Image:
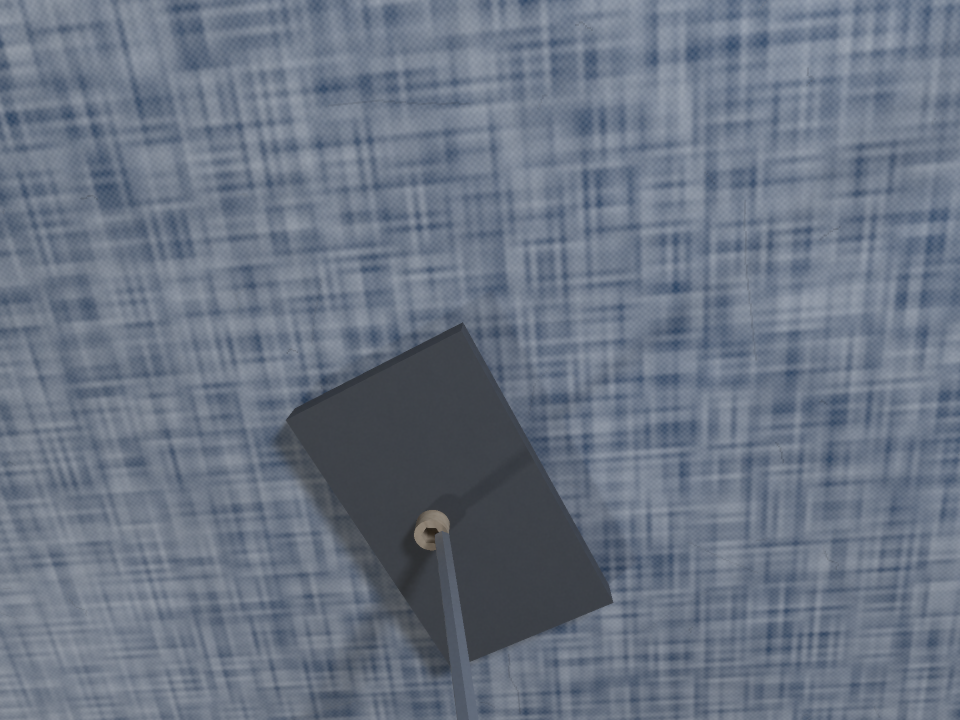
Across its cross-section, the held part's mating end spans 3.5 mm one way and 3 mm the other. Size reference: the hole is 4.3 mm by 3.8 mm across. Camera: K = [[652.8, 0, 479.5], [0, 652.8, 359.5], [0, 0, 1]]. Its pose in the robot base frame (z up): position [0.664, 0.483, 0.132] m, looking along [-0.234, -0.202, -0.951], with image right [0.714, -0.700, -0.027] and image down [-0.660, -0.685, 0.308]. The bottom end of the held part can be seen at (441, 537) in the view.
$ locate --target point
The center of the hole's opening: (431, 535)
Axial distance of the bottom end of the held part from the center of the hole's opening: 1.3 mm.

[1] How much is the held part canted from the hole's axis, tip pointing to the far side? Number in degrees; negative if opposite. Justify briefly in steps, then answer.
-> Tip at (441, 537)
30 mm back along its center line: (456, 643)
If it were straight, that would be at (427, 637)
The difference has a component of 2.8 px to the far side
At about 4.82 px/mm, that's 2.8 / 4.82 = 0.6 mm
Its back end leans asin(0.6 / 30) = 1° that way, so its tip points to the near side
Answer: -1
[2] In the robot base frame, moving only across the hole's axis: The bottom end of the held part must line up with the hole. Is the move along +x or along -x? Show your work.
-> Move right ≈ -2.3 mm, along [0.59, -0.80, 0.00]
Move to the far side ≈ 0.9 mm, along [-0.80, -0.59, 0.00]
x: -2.3 × 0.59 + 0.9 × -0.8 = -2.1 mm
Answer: -x
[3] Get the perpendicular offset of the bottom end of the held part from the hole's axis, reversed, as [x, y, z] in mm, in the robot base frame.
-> [-2.1, 1.3, 0.0]
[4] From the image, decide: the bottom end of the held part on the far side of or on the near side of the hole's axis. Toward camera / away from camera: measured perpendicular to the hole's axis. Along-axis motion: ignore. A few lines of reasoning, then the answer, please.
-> Tip at (441, 537), hole at (431, 535)
Gap along the axis ≈ 1.3 mm
Pushed straight in, it lands at (442, 533)
Its miss has a component of 3.6 px to the near side
Scale that way ≈ 4.03 px/mm
Offset = 3.6 / 4.03 = 0.9 mm
Answer: Near side
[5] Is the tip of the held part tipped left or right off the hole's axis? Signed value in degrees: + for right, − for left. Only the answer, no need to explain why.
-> -10
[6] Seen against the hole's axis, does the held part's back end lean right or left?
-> Right
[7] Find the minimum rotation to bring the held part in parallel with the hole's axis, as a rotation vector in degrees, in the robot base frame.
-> [-9, -5, 0]
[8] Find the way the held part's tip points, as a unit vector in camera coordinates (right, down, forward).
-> [-0.14, -0.35, 0.93]
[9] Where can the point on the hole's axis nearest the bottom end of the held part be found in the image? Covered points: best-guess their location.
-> (430, 539)
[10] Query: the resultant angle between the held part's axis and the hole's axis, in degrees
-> 10 deg
